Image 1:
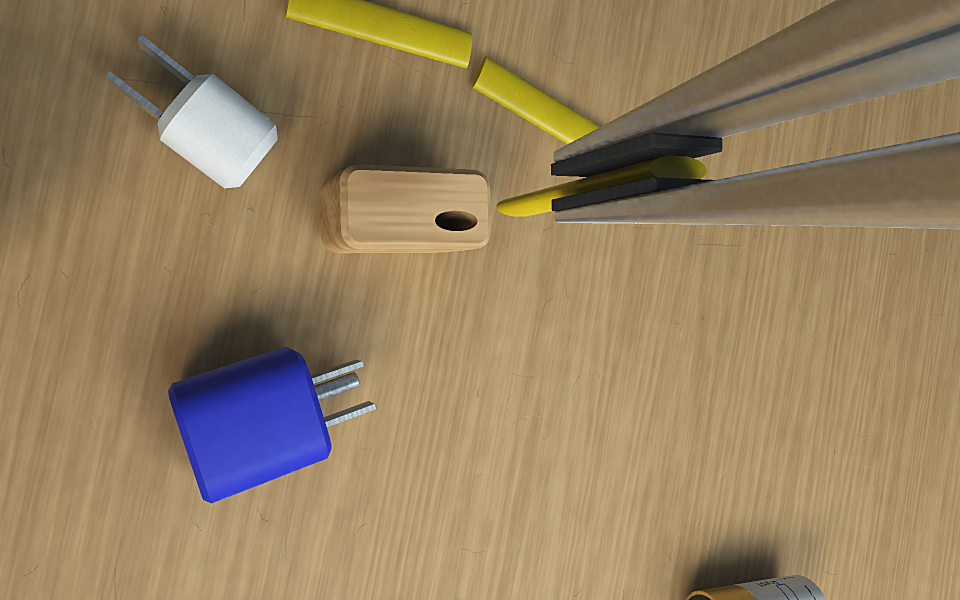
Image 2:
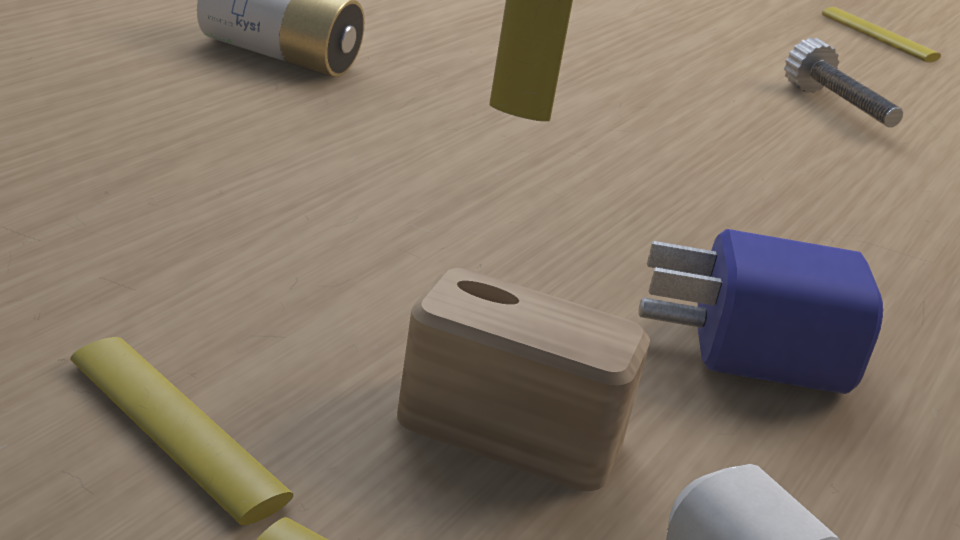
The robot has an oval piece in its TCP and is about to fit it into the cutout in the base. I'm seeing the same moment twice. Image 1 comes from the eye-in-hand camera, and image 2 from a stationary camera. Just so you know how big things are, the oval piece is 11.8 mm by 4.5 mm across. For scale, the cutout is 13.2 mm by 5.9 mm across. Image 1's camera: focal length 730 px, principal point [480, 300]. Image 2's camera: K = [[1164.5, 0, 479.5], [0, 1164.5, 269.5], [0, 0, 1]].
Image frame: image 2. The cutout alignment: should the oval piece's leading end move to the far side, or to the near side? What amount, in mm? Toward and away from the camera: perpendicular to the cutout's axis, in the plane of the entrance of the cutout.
0.0 mm
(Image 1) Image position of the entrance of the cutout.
[456, 220]
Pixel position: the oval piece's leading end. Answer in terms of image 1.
[518, 207]
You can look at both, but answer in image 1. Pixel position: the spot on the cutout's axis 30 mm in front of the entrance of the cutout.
[502, 210]
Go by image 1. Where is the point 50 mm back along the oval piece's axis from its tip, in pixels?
[649, 176]
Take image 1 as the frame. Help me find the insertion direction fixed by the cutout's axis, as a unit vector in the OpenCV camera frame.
[-0.41, -0.02, 0.91]
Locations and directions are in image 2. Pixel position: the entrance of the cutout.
[487, 292]
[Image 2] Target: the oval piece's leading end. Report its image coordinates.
[519, 112]
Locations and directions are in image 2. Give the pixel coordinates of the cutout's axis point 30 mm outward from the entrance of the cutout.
[511, 156]
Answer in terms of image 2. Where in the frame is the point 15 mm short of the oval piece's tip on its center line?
[533, 33]
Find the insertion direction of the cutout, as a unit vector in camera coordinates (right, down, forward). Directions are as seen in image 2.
[-0.15, 0.85, 0.50]
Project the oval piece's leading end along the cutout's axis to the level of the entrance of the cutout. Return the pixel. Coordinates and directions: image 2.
[487, 292]
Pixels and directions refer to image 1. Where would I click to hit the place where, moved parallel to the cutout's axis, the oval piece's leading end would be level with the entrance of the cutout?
[456, 220]
